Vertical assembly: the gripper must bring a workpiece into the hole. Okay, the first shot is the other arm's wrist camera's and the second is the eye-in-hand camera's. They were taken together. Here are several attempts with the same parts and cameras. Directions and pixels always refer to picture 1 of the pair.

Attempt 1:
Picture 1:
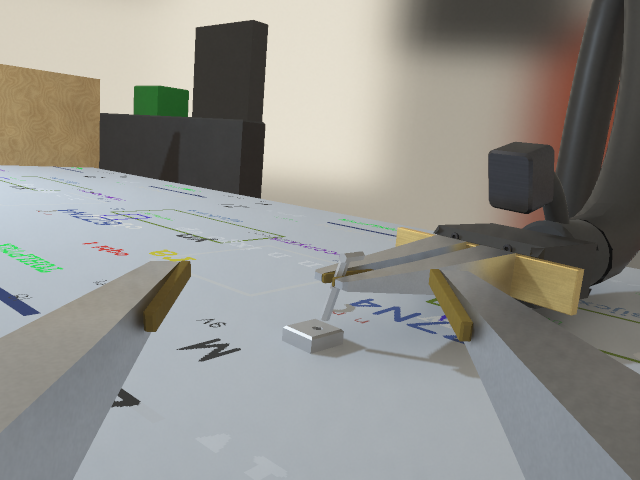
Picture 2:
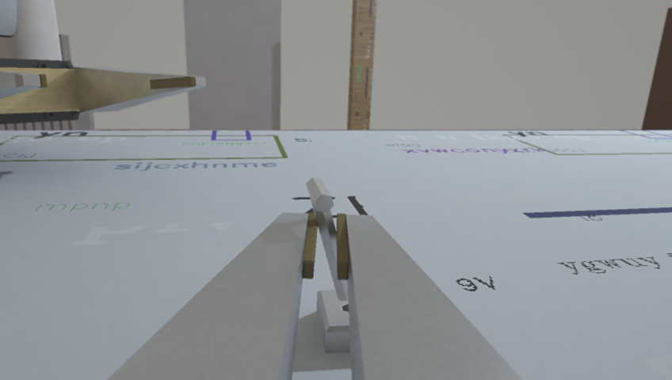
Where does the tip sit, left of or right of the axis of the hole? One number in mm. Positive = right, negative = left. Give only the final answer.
2.7
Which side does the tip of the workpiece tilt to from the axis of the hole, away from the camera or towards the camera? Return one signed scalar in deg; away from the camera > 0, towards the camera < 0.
10
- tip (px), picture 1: (324, 319)
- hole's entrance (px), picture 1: (317, 328)
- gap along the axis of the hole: 4.4 mm

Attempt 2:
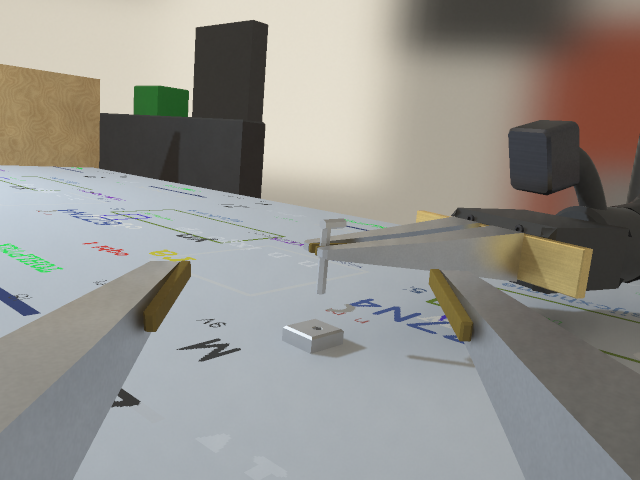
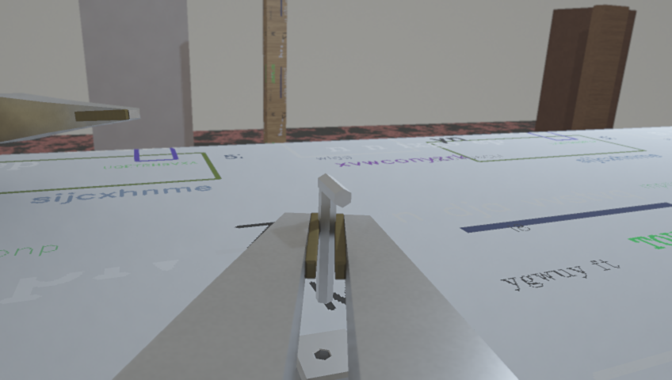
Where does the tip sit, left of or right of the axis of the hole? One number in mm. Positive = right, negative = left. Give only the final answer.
0.0
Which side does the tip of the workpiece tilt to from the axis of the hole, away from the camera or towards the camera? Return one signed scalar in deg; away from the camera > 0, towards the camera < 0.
0
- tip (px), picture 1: (320, 293)
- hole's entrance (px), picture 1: (317, 328)
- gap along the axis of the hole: 16.1 mm

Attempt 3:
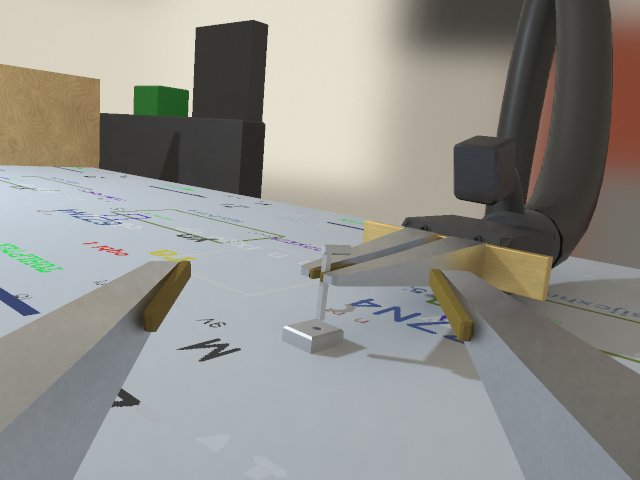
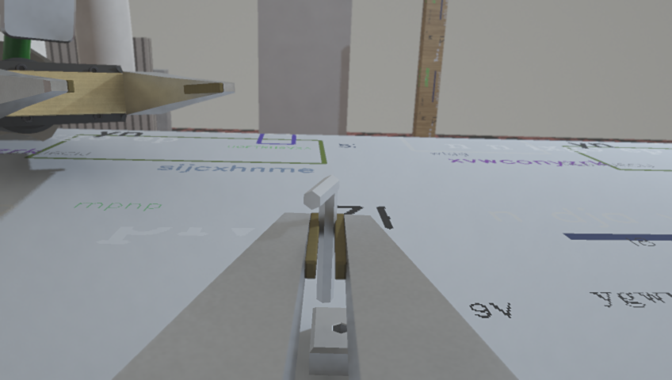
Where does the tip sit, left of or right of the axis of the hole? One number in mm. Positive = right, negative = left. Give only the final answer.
0.8
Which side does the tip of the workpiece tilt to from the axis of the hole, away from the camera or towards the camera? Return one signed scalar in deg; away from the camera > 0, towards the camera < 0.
-2
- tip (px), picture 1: (319, 319)
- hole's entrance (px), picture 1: (317, 328)
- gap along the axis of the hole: 6.0 mm
